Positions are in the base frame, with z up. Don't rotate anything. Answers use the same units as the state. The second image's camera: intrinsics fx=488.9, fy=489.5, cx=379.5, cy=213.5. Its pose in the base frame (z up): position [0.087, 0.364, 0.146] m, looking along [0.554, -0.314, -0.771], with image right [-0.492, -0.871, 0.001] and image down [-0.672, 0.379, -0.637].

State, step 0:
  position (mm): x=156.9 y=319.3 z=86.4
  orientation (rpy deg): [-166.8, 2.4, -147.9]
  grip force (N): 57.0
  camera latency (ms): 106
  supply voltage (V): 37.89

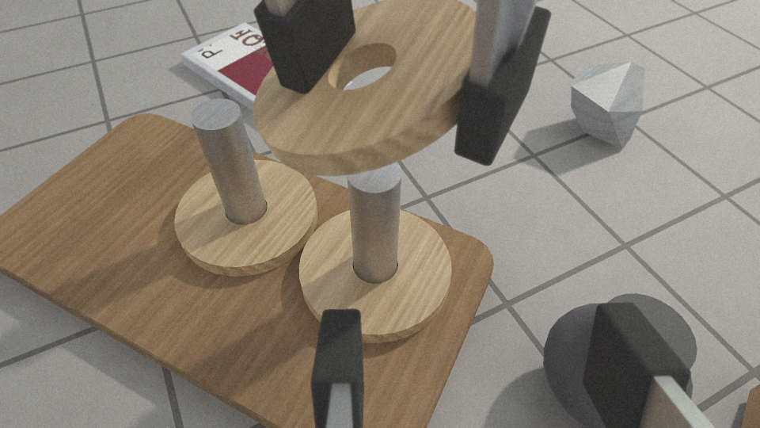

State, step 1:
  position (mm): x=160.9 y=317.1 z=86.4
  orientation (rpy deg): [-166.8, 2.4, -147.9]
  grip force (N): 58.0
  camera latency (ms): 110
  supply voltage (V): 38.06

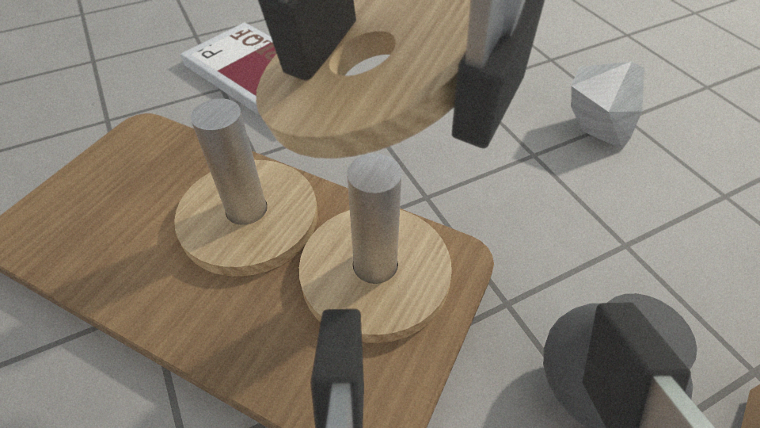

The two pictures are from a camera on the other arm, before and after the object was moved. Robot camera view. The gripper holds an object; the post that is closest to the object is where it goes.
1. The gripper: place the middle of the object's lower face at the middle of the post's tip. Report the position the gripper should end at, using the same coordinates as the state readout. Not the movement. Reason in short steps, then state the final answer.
Now at x=160.9 y=317.1 z=86.4
Move by x=-1.5 y=0.5 z=-27.8
x: 160.9 - 1.5 = 159.4
y: 317.1 + 0.5 = 317.6
z: 86.4 - 27.8 = 58.6
So: x=159.4 y=317.6 z=58.6
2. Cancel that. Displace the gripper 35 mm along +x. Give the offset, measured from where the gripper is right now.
x=35.0 y=0.0 z=0.0
